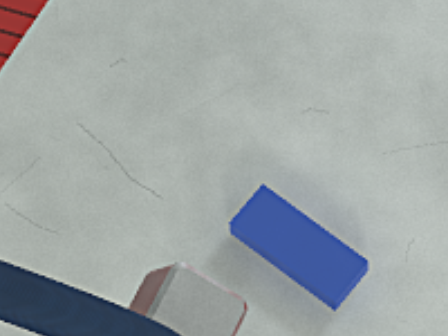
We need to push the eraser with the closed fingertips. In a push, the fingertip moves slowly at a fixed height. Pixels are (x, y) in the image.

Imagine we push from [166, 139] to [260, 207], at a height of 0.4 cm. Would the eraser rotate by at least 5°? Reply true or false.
false
